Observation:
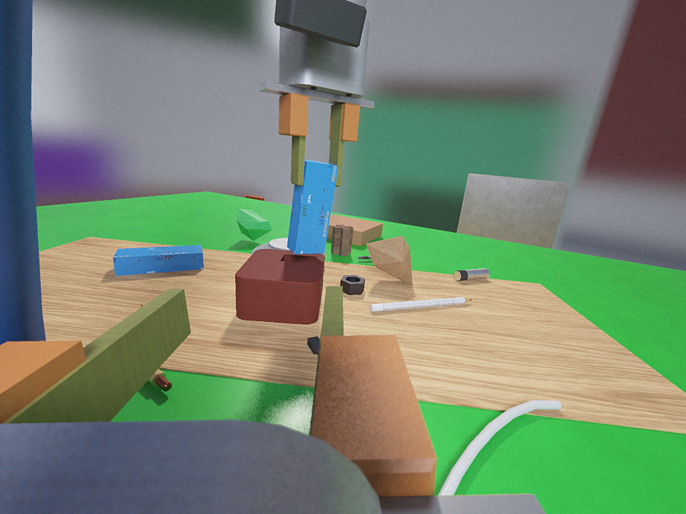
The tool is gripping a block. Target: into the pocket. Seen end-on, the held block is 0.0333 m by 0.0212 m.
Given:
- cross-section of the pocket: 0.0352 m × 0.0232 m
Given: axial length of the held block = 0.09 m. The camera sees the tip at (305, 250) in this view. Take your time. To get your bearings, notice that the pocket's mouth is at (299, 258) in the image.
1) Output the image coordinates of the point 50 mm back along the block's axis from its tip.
(312, 203)
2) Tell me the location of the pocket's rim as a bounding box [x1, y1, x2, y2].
[280, 254, 316, 263]
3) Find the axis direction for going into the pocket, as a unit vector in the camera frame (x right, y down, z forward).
[-0.08, 0.95, 0.31]
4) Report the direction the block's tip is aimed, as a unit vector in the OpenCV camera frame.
[-0.17, 0.93, 0.32]
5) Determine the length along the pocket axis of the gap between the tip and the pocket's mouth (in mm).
9 mm
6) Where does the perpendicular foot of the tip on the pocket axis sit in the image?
(299, 250)
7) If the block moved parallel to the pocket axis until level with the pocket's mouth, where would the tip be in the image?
(305, 258)
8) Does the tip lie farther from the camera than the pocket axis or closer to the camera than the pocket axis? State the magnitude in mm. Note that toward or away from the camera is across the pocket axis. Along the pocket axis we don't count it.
Can't tell exactly from this view: probably between 6 mm closer and 8 mm farther. A closer look or another angle would help.
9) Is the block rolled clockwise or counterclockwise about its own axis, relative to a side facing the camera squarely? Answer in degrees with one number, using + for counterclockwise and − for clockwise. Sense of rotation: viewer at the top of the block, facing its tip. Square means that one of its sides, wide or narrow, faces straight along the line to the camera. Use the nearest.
28
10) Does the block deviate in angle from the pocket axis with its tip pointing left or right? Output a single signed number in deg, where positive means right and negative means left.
-5
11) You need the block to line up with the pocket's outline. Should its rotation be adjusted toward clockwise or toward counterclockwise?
It should be adjusted toward clockwise.
